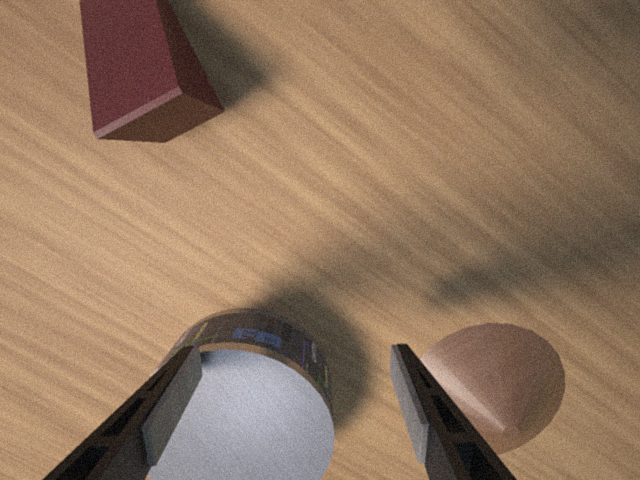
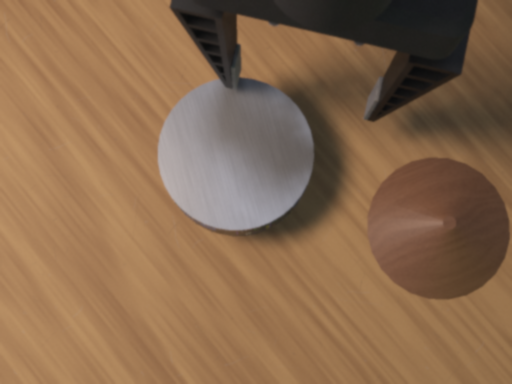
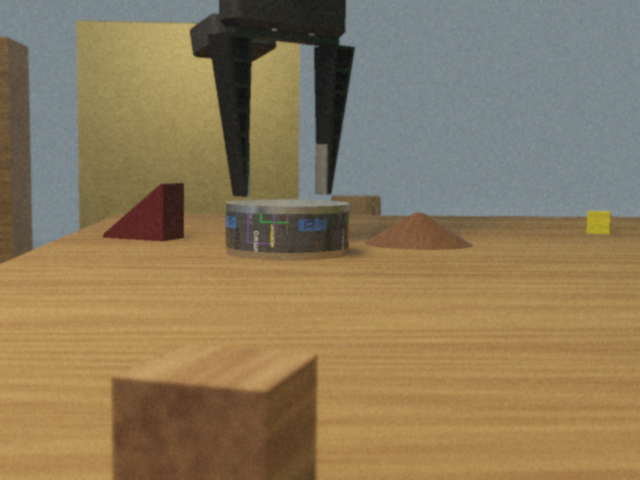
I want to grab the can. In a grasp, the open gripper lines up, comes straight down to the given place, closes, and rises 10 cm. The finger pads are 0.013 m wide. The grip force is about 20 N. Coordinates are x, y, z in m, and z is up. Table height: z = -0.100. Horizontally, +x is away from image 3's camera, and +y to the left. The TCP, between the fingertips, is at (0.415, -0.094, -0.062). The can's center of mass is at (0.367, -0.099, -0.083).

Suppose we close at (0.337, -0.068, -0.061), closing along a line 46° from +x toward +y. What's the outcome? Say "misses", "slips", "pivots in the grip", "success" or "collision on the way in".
misses
